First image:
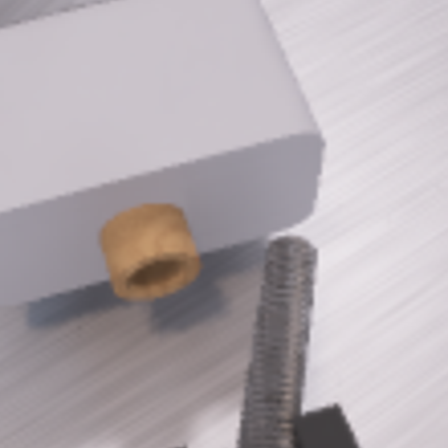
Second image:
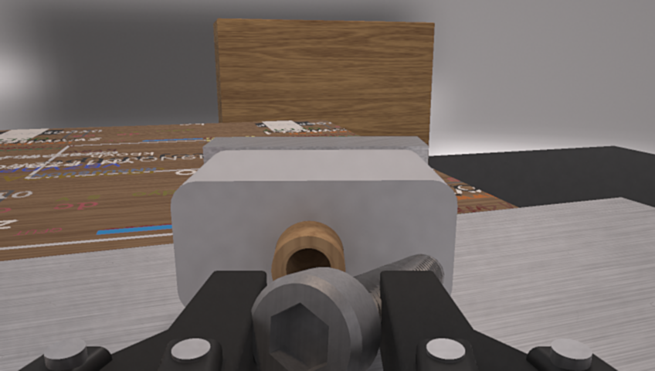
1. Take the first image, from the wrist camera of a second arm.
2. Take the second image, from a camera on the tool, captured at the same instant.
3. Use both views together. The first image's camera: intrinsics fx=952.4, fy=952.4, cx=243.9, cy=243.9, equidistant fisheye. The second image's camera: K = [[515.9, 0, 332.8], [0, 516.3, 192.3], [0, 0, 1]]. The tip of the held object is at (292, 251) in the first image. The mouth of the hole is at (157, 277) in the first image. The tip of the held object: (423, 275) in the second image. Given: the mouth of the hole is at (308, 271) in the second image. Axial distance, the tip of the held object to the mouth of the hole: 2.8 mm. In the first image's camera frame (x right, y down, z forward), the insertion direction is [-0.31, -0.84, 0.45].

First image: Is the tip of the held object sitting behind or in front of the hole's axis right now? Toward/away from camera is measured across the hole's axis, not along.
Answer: behind

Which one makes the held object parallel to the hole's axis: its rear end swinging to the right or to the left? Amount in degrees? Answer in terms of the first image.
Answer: right, 22°

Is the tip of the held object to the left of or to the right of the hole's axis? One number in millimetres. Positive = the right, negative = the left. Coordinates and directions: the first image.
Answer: +30.6

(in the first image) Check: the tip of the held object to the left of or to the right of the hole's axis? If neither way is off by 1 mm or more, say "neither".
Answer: right

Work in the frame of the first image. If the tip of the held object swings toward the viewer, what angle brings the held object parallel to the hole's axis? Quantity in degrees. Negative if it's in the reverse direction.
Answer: +20

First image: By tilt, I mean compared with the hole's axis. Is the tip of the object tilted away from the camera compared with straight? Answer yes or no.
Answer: yes
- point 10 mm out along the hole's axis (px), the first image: (169, 315)
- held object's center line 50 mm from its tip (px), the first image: (268, 437)
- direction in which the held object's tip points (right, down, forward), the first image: [0.13, -0.72, 0.69]
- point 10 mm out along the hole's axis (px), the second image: (307, 286)
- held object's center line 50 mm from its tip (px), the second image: (355, 310)
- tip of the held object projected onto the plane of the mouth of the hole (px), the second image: (421, 271)
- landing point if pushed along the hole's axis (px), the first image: (288, 241)

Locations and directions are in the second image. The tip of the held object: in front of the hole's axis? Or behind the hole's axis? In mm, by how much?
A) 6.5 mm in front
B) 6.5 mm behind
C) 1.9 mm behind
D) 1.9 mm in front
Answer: B

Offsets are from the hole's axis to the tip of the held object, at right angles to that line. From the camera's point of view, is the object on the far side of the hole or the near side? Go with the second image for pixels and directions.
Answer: The far side
